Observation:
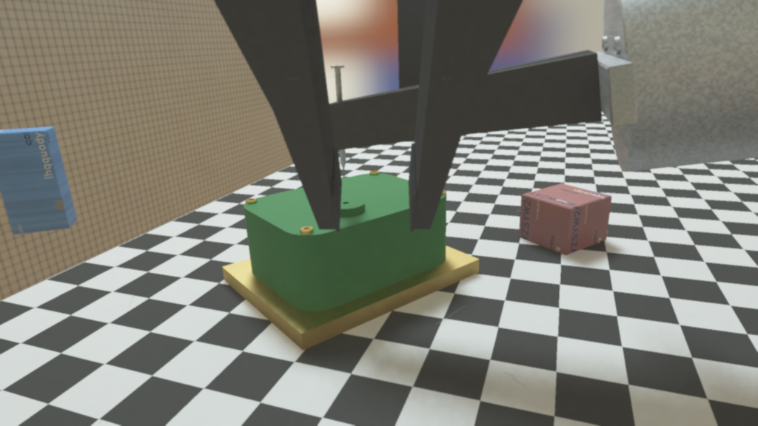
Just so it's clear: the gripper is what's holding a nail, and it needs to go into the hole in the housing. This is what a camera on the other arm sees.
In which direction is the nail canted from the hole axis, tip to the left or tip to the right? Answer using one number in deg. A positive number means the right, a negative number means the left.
0
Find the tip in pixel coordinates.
(343, 170)
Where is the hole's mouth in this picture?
(345, 202)
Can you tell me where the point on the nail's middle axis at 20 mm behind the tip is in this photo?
(340, 120)
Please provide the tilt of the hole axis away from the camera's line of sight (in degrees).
72
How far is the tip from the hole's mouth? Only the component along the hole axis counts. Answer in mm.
13.7 mm
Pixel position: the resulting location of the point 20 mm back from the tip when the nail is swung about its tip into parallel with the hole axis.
(340, 120)
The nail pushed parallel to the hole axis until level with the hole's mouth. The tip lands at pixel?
(345, 202)
